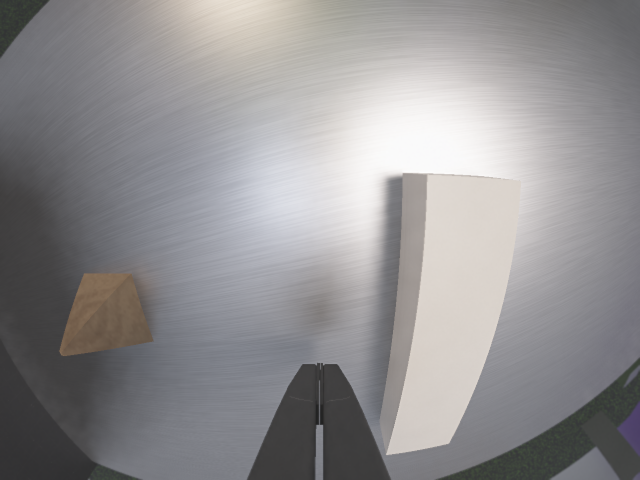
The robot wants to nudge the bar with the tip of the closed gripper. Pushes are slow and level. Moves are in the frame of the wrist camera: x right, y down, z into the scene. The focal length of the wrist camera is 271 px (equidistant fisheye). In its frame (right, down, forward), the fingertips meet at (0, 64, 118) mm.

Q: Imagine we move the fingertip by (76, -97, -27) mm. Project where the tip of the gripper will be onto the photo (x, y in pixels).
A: (503, 158)

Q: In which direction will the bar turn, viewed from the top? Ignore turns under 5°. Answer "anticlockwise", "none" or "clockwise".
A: clockwise
